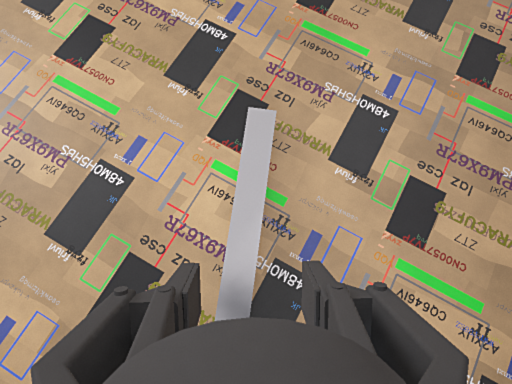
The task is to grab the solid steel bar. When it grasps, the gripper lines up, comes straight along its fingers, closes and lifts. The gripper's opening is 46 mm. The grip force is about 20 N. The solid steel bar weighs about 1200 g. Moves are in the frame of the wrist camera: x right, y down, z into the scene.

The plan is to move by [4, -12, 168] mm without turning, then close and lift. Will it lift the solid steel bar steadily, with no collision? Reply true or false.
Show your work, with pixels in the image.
Open fingertips: [233, 224] and [281, 223]
Their height above the table: 5 mm
Way in: a finger hits the solid steel bar at [226, 244].
Answer: false
